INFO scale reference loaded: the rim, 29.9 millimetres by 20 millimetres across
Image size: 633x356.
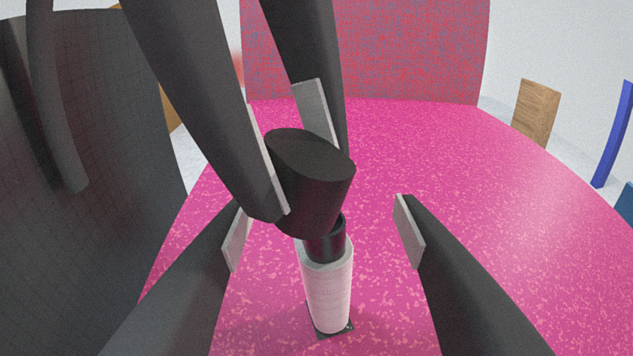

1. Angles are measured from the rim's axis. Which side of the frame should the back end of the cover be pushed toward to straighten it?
Left

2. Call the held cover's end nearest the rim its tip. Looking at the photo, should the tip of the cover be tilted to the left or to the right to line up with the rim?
To the right.

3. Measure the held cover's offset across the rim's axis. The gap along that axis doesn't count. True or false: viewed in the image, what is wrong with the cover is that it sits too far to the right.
False

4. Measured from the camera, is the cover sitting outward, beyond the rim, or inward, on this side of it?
Inward

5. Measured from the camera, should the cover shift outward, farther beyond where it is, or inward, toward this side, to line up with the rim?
Outward

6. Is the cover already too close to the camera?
Yes

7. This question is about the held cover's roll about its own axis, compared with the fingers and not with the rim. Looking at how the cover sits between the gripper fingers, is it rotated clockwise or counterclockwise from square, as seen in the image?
Clockwise

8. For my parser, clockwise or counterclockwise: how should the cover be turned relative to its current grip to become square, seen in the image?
counterclockwise

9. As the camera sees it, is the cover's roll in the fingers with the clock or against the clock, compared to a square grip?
with the clock

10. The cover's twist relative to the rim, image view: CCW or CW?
CCW
